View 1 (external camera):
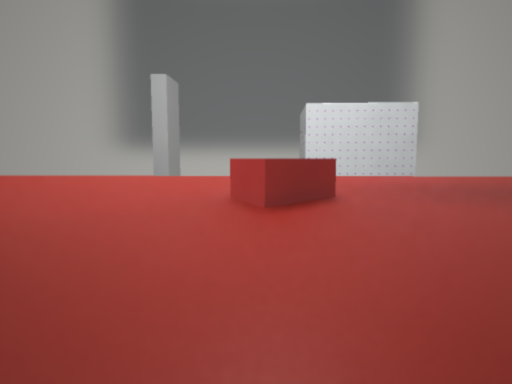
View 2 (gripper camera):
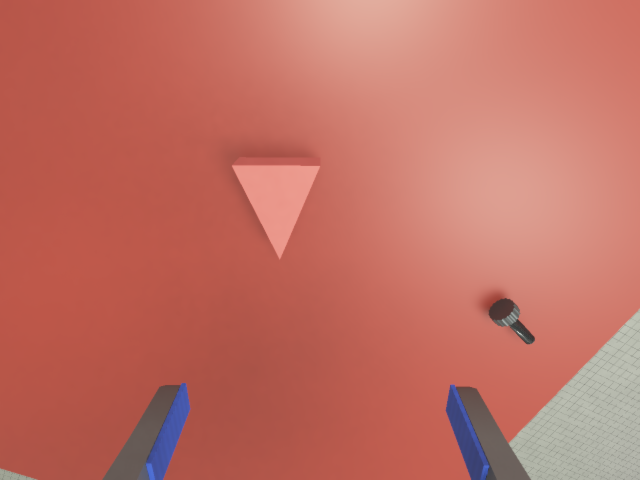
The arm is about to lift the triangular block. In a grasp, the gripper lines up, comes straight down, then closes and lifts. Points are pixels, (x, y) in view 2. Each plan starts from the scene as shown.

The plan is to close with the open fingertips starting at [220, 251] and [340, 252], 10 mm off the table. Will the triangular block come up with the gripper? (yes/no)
yes

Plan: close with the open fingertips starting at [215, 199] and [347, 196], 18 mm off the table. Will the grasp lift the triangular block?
Yes

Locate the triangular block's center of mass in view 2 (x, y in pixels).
[279, 193]

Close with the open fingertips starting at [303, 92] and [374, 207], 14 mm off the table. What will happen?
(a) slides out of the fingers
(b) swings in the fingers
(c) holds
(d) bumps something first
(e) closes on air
e

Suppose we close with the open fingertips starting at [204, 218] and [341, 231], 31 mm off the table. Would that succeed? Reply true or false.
false
